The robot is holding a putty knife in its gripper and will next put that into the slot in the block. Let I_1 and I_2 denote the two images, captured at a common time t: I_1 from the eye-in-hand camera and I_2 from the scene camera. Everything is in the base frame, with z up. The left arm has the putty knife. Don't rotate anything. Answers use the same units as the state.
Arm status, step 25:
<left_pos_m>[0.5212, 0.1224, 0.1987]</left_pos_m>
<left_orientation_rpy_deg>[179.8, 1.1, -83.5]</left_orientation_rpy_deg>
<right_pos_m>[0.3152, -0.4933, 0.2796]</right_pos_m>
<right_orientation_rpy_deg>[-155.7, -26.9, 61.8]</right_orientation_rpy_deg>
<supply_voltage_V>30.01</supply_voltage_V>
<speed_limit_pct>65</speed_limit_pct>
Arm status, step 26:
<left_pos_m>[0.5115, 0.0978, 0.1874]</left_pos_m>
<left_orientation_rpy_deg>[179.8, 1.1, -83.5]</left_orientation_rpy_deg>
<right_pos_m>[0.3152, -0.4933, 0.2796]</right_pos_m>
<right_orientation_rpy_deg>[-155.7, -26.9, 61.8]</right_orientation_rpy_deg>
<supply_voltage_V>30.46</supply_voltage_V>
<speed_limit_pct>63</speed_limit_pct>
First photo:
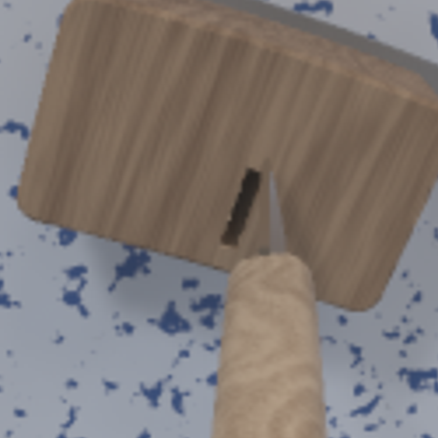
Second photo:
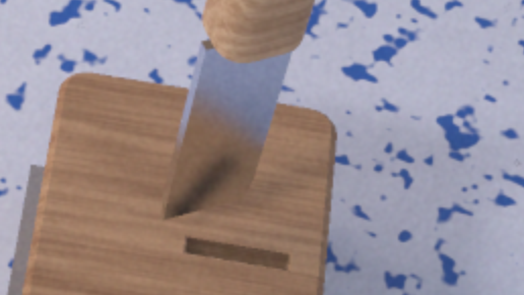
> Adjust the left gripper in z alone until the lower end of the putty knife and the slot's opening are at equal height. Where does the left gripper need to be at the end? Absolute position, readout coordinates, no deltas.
[0.5115, 0.0978, 0.1809]
